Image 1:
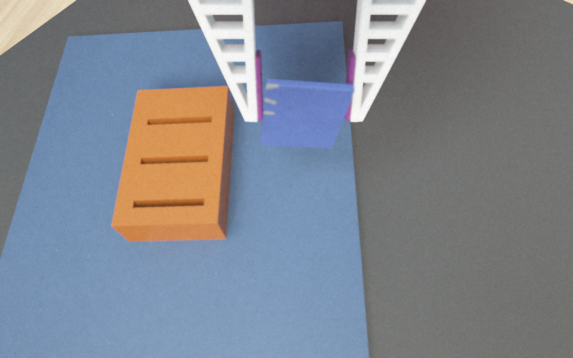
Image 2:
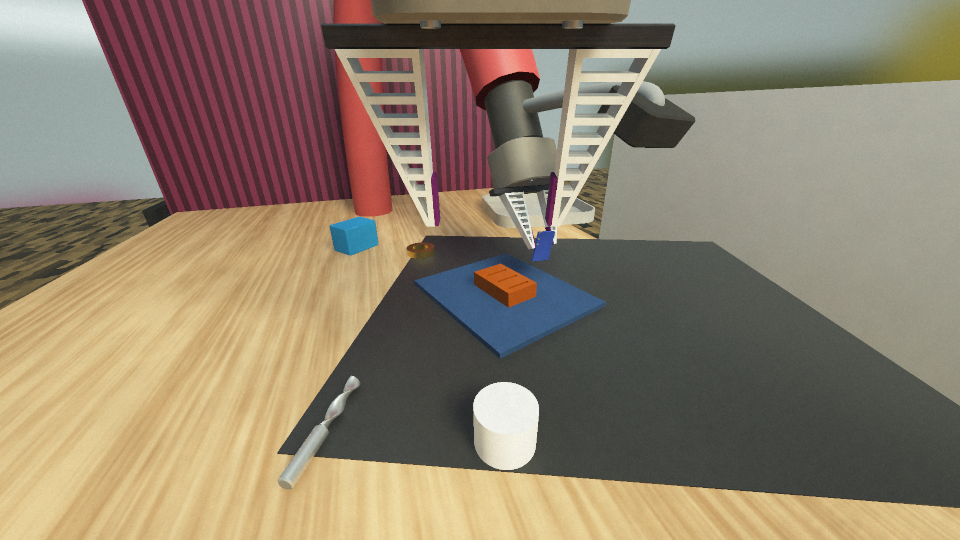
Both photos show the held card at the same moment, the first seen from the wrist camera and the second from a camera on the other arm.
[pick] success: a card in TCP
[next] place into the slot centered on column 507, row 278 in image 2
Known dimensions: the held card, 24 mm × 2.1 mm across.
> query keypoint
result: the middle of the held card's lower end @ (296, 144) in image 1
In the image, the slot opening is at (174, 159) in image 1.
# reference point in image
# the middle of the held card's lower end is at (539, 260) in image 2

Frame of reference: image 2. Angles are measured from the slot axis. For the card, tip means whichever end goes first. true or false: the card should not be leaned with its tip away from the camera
false
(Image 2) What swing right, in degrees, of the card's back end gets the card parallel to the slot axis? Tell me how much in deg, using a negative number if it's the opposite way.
-9
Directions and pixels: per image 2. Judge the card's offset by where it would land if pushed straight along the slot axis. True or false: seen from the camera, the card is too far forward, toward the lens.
False
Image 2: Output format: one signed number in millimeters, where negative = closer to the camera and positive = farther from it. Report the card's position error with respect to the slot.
29.6
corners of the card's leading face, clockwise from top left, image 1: (260, 139), (331, 143), (331, 148), (259, 145)
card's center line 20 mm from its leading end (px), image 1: (304, 109)
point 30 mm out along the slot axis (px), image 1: (144, 109)
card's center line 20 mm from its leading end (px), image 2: (544, 242)
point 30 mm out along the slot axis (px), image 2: (508, 250)
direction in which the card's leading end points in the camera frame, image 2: [-0.16, 0.92, 0.35]
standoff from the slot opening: 8.6 mm
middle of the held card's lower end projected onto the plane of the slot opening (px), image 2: (539, 267)
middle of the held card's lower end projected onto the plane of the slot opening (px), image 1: (297, 157)
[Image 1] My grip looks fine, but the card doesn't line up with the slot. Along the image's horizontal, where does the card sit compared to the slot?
To the right of it.
